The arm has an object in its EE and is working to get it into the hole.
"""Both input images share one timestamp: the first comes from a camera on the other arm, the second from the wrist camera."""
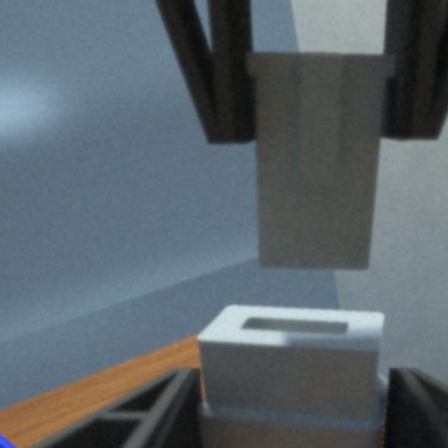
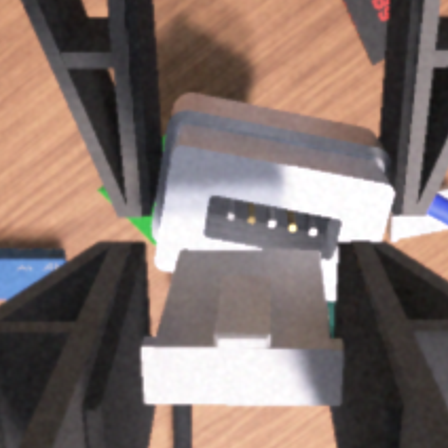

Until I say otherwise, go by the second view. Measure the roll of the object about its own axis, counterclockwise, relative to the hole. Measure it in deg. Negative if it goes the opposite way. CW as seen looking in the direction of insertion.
11
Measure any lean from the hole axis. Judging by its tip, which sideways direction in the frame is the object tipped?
Right
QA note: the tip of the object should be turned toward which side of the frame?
Left
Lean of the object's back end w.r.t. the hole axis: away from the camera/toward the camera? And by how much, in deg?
0 deg
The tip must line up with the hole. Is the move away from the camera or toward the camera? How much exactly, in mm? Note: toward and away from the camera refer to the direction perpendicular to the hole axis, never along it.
toward, 2 mm
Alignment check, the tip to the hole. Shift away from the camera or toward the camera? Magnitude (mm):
toward, 2 mm
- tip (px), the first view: [313, 265]
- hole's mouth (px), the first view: [294, 325]
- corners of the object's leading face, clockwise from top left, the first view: [260, 260], [364, 262], [368, 271], [258, 269]
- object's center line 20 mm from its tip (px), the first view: [319, 98]
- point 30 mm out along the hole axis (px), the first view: [290, 81]
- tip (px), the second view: [249, 269]
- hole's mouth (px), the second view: [272, 228]
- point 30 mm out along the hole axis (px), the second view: [284, 342]
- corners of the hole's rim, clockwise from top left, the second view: [209, 194], [343, 219], [332, 261], [201, 237]
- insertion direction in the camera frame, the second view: [-0.01, -0.46, 0.89]
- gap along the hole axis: 8 mm
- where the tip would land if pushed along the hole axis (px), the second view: [248, 243]
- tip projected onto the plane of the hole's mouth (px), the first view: [313, 320]
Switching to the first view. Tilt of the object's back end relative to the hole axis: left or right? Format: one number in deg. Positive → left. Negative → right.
-2
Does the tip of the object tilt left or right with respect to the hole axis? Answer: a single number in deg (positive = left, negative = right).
2
